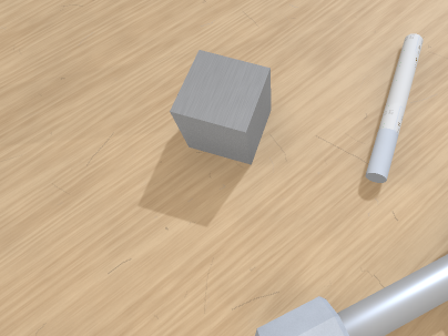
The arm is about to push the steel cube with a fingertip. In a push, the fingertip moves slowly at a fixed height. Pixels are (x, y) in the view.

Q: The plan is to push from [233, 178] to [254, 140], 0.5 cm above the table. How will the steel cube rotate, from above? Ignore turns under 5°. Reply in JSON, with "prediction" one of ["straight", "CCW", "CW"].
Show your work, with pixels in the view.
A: In the view, it goes mostly up.
The center of mass is at [226, 110]. Projected to the push's height, it's at [230, 124].
The push's line passes right of the center of mass.
Pushing up, right of the center of mass, turns it counterclockwise.
Answer: {"prediction": "CCW"}
